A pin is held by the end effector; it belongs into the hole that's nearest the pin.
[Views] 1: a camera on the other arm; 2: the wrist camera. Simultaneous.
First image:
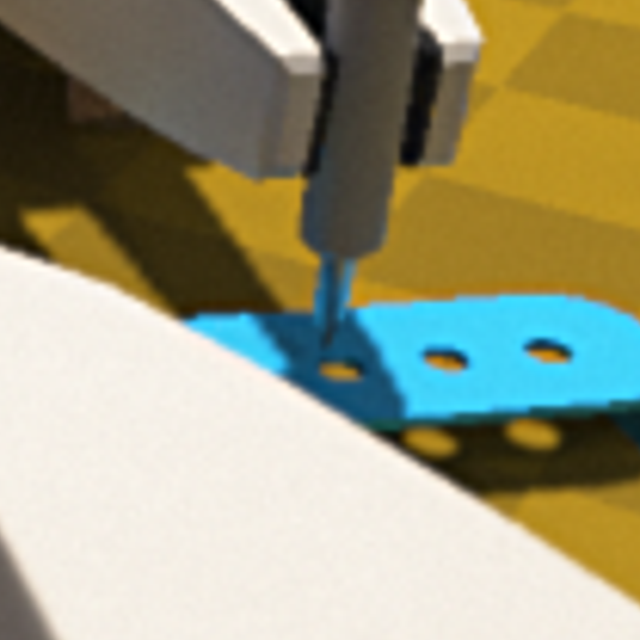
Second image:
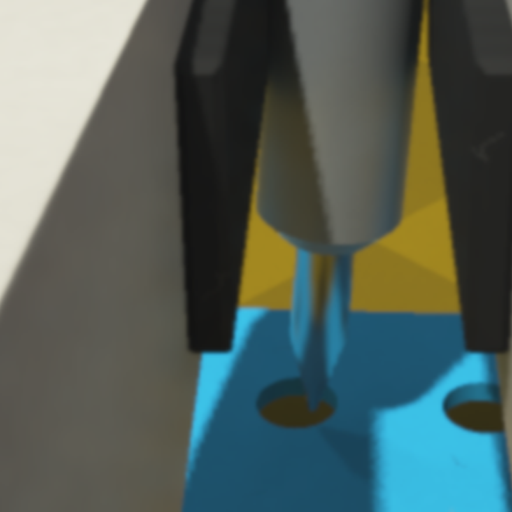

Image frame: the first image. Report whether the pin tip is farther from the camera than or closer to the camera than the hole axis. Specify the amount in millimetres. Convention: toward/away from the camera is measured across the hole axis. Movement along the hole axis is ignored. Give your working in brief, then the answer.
The first image: tip at (324, 349), hole at (340, 367)
The second image: tip at (312, 408), hole at (296, 402)
Let g be the gap along the axis, d the offset away from the first image's camera, and s the offset to the right in the first image
s ≈ -2.5 mm
In the first image it looks 1.9 mm out along the axis: 0.87 g + 0.49 d = 1.9
In the second image it looks -0.5 mm out along the axis: 0.8 g - 0.5 d + 0.34 s = -0.5
Solving: g = 1.4 mm, d = 1.5 mm
Final answer: 1.5 mm farther
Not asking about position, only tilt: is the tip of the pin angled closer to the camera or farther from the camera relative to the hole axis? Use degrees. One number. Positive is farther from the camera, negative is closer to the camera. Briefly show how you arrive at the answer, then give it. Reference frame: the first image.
If it were straight, the pin would be seen about 61° from end-on
It's seen about 57° from end-on
Its tail end leans 61 - 57 = 4° closer to the camera, so its tip points farther from the camera
Final answer: 4
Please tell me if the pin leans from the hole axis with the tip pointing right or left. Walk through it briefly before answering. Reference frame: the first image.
Tip at (324, 349)
30 mm back along its center line: (354, 148)
If it were straight, that would be at (368, 142)
The difference has a component of 12.1 px left
At about 8.28 px/mm, that's 12.1 / 8.28 = 1.5 mm
Its tail end leans asin(1.5 / 30) = 3° that way, so its tip points right
Final answer: right
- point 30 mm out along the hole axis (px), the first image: (385, 160)
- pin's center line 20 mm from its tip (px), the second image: (332, 176)
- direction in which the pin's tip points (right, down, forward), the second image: [-0.08, 0.94, 0.33]
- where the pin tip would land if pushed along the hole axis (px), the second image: (312, 422)
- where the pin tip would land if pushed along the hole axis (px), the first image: (322, 358)
